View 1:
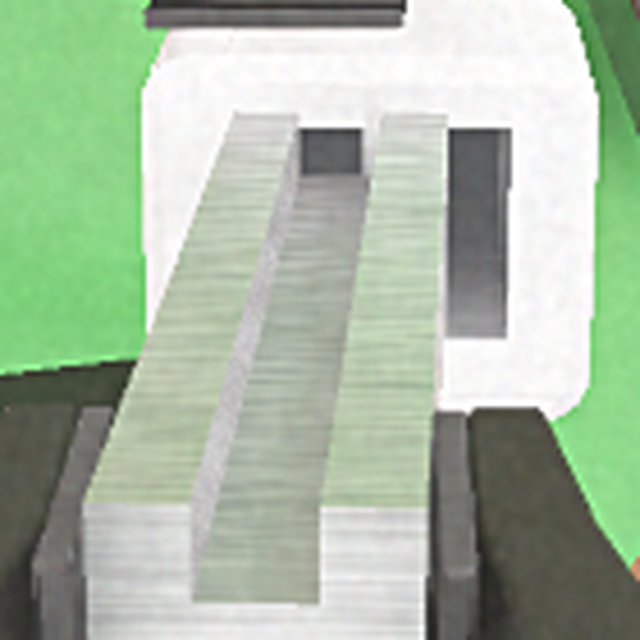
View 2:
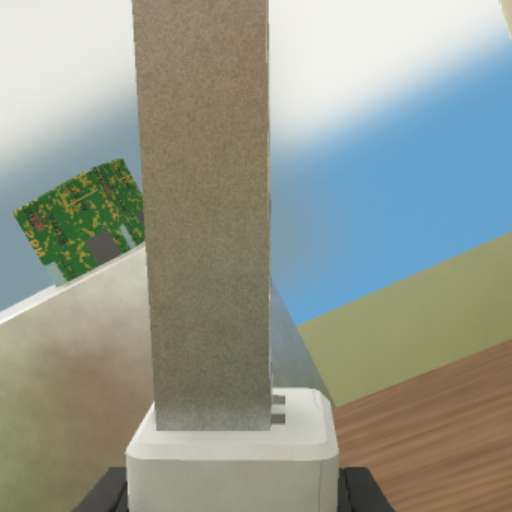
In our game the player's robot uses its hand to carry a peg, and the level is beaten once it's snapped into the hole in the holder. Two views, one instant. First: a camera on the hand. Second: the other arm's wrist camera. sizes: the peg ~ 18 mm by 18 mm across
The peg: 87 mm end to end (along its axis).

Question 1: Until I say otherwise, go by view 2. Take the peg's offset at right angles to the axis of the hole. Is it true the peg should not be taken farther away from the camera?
No

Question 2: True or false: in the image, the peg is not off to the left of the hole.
False
